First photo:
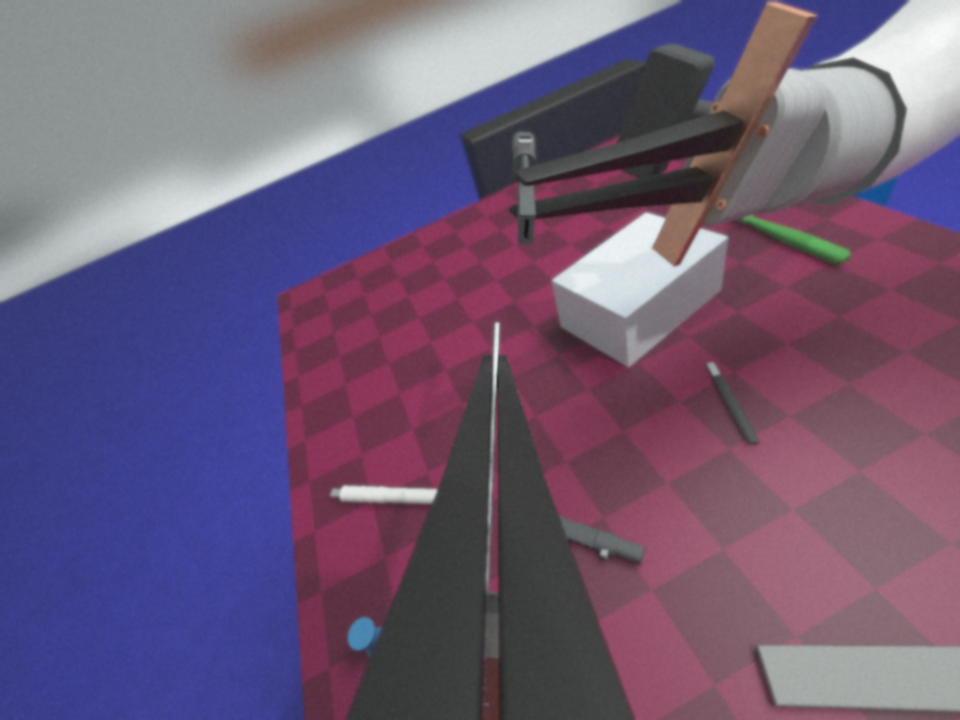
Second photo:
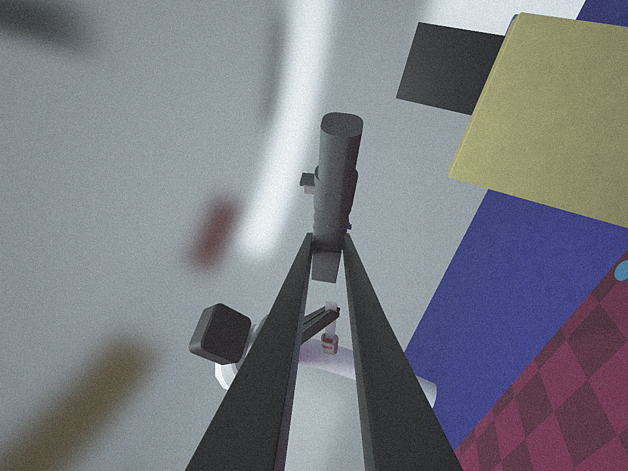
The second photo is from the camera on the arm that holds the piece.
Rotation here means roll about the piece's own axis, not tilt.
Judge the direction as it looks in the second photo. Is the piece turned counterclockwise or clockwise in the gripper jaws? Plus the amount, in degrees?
6.7° clockwise

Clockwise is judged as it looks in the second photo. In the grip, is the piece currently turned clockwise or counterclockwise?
Clockwise

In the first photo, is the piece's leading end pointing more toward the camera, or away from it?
Toward
